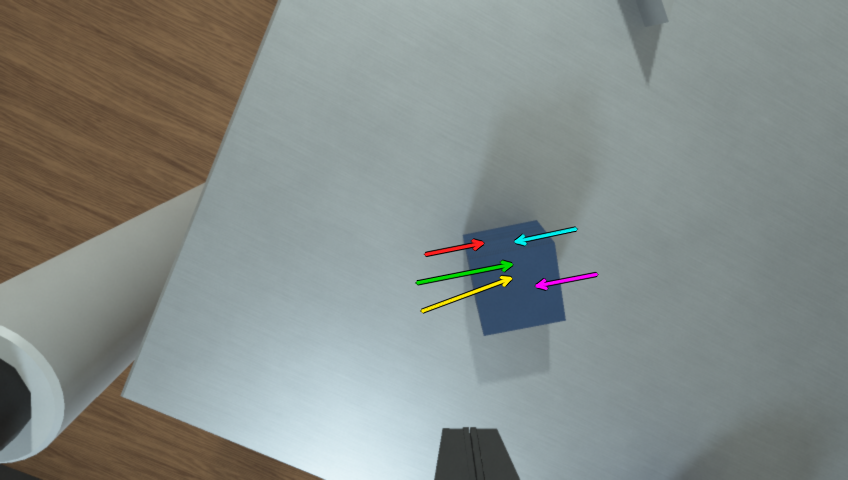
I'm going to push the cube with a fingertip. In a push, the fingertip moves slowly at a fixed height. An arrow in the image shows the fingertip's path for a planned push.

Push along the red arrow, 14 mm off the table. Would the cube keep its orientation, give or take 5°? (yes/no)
no

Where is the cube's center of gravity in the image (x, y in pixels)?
(511, 275)
